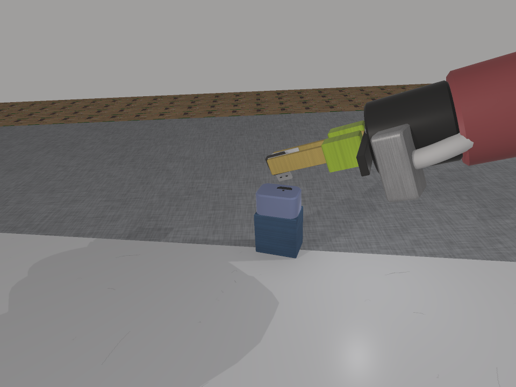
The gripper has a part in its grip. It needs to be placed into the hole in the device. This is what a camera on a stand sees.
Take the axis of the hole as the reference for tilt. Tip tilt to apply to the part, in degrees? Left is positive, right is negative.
+23°
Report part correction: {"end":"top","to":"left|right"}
{"end":"top","to":"right"}
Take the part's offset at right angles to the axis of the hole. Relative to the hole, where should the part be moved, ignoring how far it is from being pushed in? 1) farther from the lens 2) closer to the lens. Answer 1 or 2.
2
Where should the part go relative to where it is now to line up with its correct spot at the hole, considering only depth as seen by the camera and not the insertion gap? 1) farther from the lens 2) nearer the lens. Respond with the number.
2
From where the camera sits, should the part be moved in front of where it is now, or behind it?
in front
